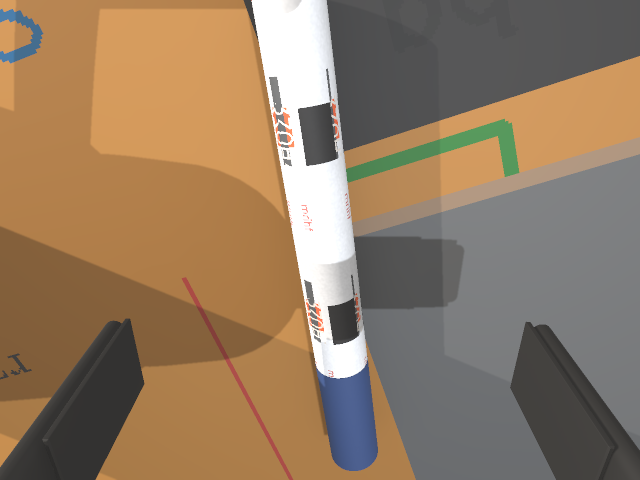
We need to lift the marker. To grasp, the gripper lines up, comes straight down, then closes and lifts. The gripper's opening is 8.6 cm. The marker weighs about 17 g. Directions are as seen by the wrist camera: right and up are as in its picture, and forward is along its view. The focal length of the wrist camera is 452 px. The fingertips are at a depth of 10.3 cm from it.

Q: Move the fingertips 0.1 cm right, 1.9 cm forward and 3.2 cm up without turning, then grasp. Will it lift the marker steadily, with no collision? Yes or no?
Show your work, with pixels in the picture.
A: Open fingertips: [171, 216] and [491, 218]
Their height above the table: 0.6 cm
Way in: clear.
The fingers overlap it by 1.0 cm from their tips.
Width at the pads: 1.7 cm
Once gripped, the pads press on it head-on.
Weight: about 17 g
Center of mass: [329, 277], 1.8 cm horizontally from the middle of where it's gripped
The pads can hold that.
Answer: Yes
